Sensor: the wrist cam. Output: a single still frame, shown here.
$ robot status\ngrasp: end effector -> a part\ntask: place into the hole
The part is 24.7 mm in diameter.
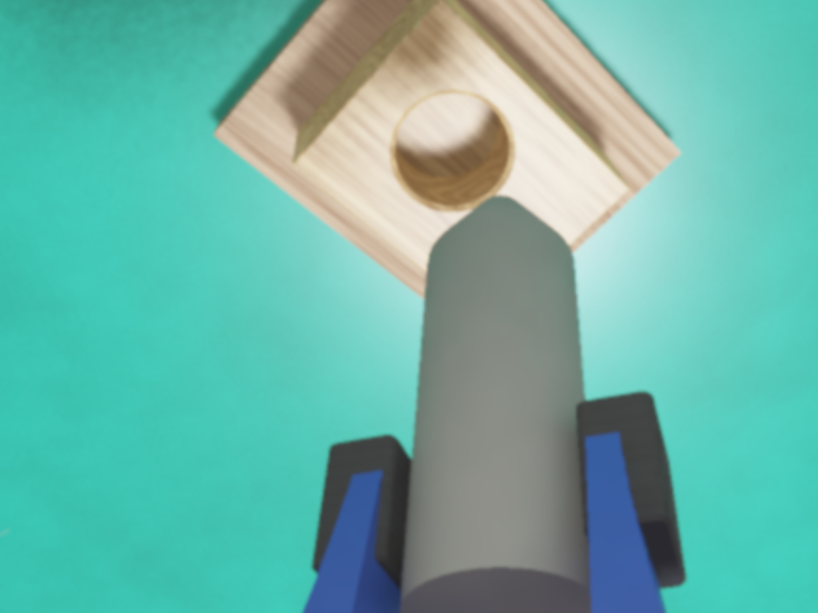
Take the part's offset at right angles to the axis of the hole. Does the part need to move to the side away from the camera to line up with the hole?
Yes
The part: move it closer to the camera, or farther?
Farther
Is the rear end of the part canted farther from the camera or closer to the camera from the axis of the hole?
Farther
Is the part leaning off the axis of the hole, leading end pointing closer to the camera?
Yes
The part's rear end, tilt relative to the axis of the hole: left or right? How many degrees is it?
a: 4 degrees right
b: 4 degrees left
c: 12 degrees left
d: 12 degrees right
c
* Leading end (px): [501, 211]
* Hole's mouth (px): [453, 153]
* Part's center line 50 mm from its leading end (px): [500, 443]
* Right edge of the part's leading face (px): [521, 207]
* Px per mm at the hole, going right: 4.5
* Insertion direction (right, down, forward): [-0.14, -0.54, 0.83]
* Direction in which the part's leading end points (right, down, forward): [0.00, -0.77, 0.64]
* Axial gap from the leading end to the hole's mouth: 46.5 mm
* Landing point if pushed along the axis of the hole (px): [471, 127]
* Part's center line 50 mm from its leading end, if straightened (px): [554, 364]
